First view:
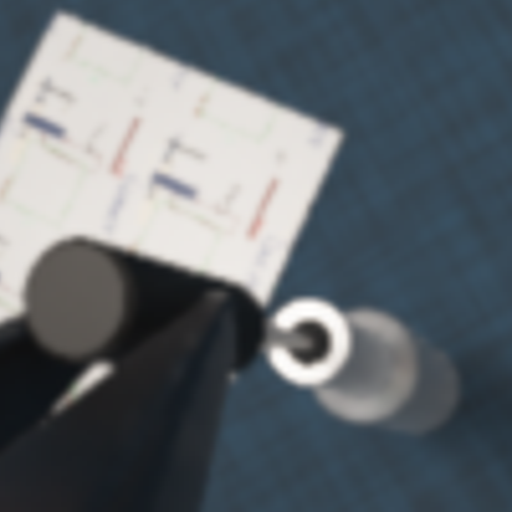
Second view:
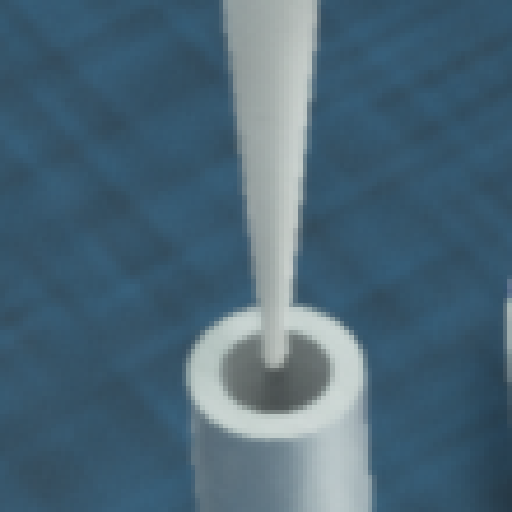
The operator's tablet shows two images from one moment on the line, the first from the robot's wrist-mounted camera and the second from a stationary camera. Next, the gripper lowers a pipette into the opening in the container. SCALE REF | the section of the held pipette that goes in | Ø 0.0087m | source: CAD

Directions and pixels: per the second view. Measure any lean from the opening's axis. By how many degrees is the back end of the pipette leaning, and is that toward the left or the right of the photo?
2°, toward the right.
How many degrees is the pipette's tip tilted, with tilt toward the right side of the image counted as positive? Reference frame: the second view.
-2°
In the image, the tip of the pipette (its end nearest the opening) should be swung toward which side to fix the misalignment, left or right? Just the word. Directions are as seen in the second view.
right
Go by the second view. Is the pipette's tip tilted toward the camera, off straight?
Yes.
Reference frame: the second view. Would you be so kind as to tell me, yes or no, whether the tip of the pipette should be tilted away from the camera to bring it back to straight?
Yes
